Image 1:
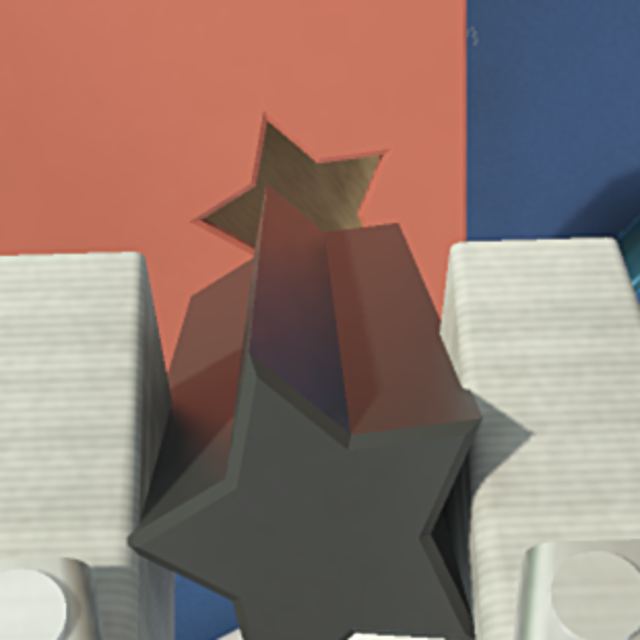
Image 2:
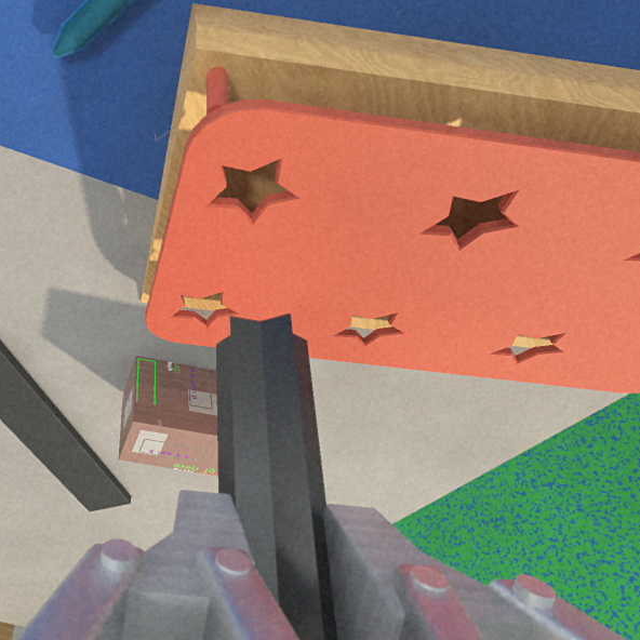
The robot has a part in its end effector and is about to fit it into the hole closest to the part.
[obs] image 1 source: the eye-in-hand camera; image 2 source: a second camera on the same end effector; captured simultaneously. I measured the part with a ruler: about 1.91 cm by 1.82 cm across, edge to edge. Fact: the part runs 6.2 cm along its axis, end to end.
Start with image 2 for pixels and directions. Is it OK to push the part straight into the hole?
Yes. It's lined up and straight, so slide it straight in.
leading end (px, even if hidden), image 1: (306, 291)
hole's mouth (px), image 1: (302, 218)
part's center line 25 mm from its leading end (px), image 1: (309, 360)
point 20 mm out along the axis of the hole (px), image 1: (304, 249)
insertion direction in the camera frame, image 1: [-0.02, -0.28, 0.96]
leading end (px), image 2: (260, 332)
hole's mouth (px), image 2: (251, 191)
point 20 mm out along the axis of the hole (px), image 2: (255, 254)
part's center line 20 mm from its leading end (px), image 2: (266, 423)
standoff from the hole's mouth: 40.8 mm
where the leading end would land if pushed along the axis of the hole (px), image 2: (251, 191)
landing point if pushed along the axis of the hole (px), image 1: (301, 219)
